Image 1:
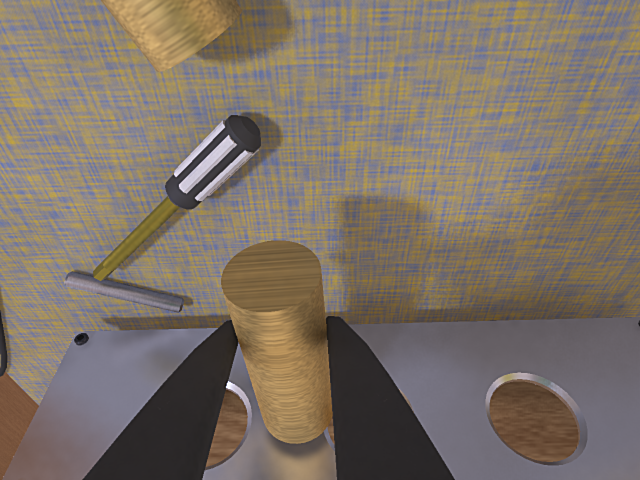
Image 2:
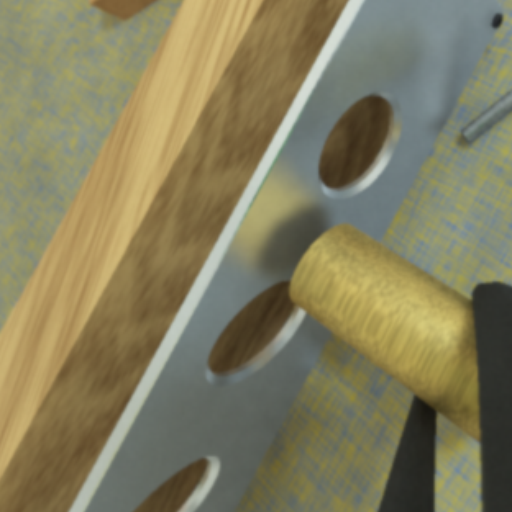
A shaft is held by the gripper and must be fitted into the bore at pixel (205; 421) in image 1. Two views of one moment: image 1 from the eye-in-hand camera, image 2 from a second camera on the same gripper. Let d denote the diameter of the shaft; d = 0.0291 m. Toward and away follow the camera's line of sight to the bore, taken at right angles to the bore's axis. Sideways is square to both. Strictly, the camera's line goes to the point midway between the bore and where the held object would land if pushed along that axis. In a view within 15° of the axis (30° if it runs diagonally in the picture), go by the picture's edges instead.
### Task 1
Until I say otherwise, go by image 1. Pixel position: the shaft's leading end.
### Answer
[297, 407]

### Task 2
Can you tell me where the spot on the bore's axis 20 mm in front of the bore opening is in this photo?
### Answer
[194, 398]

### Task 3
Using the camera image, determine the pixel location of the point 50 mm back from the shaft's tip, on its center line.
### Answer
[282, 331]

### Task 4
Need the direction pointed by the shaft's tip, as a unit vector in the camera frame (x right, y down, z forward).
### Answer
[0.07, 0.76, 0.65]

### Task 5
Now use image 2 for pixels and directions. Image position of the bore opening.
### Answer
[364, 146]

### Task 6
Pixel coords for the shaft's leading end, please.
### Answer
[325, 263]

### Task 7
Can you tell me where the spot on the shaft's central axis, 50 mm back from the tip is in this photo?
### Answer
[456, 353]

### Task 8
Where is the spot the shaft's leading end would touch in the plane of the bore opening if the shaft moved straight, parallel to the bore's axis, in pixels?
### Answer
[310, 252]

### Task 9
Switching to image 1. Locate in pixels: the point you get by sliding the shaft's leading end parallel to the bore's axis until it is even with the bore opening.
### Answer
[299, 415]

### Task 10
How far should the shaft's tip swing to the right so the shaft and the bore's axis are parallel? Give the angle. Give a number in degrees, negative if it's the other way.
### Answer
-1

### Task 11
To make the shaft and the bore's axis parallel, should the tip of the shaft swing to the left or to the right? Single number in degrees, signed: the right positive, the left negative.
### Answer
-1

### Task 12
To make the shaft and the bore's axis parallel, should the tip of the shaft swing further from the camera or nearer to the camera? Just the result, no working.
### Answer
Further

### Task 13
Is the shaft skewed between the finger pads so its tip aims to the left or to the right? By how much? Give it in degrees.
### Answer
Right, 3°
